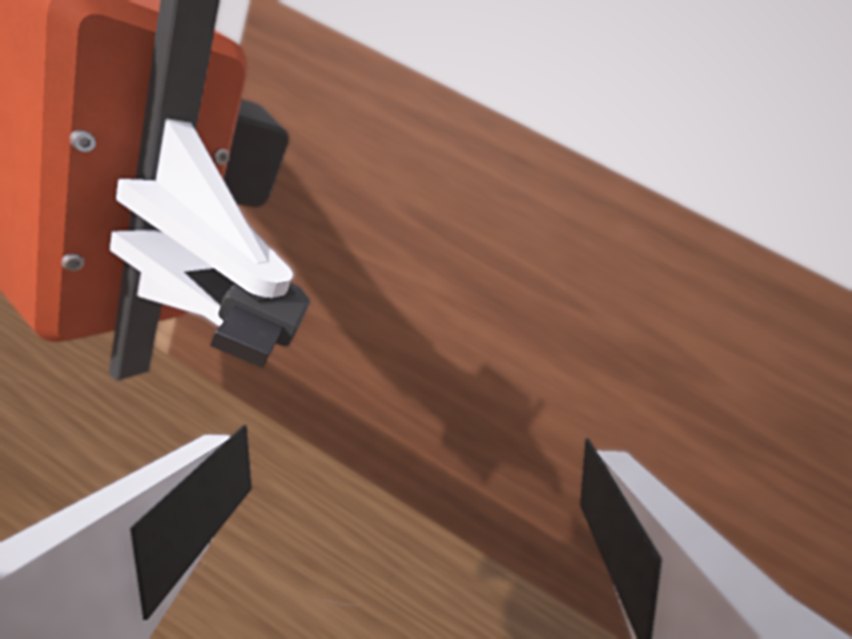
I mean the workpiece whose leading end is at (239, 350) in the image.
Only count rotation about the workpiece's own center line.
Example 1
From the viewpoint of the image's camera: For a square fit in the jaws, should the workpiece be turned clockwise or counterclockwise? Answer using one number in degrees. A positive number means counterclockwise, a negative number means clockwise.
5.0

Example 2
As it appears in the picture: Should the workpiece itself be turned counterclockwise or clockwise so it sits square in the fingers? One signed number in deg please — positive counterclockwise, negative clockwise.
5.0

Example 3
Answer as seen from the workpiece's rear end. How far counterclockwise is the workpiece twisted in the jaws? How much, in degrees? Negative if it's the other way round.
5.0
